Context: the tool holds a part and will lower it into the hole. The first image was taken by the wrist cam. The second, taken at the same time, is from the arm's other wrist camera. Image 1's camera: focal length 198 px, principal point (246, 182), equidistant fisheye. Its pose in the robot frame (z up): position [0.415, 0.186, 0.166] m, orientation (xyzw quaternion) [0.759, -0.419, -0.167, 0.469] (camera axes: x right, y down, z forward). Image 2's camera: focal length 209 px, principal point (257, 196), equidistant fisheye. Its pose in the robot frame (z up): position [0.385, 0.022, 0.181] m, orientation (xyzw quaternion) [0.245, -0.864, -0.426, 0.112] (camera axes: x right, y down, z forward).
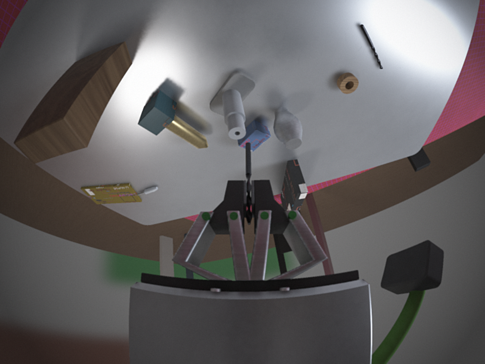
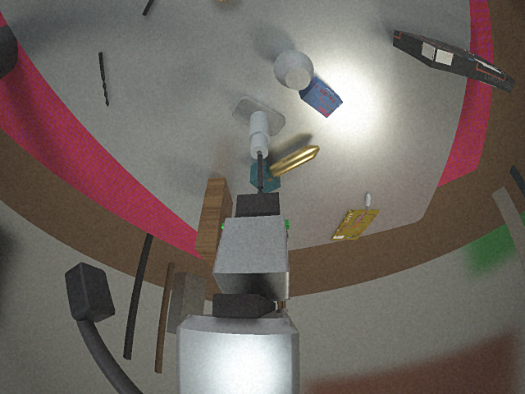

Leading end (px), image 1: (248, 143)
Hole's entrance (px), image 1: (237, 133)
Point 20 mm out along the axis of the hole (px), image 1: (240, 153)
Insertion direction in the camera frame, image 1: [-0.14, -0.85, 0.50]
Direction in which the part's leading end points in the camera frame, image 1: [-0.01, -0.86, 0.50]
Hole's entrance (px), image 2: (259, 153)
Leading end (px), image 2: (259, 155)
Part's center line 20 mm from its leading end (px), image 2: (260, 178)
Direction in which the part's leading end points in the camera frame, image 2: [-0.01, -0.86, 0.50]
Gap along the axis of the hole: 10.7 mm
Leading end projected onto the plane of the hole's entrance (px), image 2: (259, 145)
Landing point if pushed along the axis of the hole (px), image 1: (246, 133)
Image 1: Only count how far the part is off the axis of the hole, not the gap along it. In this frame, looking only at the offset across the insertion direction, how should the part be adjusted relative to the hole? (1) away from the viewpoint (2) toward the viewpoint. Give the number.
2
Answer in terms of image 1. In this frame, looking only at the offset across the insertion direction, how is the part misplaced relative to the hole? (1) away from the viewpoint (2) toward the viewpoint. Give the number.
1
